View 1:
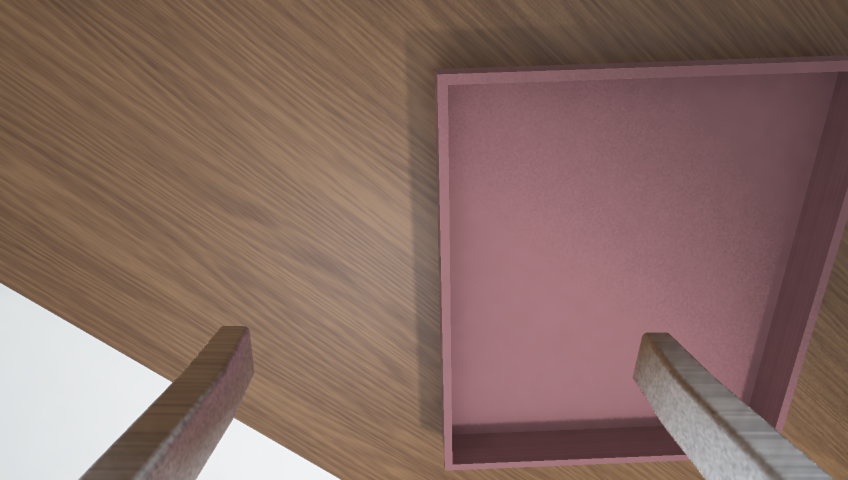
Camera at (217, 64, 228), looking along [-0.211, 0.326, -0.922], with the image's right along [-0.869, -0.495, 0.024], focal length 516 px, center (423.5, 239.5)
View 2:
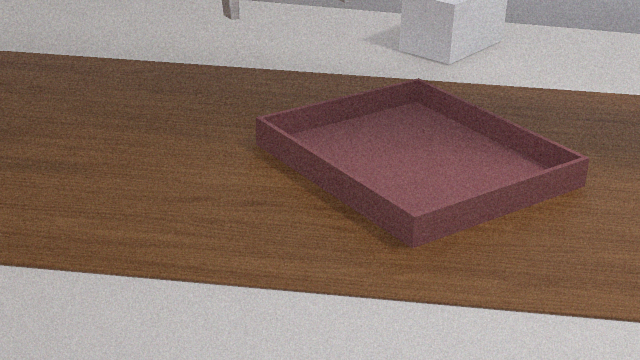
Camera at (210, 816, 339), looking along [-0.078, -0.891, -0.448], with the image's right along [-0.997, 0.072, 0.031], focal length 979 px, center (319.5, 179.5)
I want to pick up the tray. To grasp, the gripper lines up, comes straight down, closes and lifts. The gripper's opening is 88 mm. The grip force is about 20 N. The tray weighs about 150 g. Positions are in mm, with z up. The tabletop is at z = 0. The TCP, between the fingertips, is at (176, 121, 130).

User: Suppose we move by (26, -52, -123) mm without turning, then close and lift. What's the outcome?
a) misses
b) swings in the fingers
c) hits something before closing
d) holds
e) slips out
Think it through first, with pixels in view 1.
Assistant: Open fingertips: (327, 49) and (544, 57)
Their height above the table: 7 mm
Way in: a finger hits the tray at (553, 76).
Answer: c

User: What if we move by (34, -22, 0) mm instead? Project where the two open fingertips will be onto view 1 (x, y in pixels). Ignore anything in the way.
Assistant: (134, 202) and (574, 213)

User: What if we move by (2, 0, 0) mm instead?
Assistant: (242, 347) and (629, 353)

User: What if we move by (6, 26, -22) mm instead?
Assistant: (217, 364) and (531, 367)

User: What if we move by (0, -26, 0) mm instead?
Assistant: (300, 258) and (714, 267)

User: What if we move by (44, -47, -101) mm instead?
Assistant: (268, 39) and (512, 47)

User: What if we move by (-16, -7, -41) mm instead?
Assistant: (350, 276) and (638, 281)

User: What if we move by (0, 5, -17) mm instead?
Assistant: (264, 325) and (600, 331)
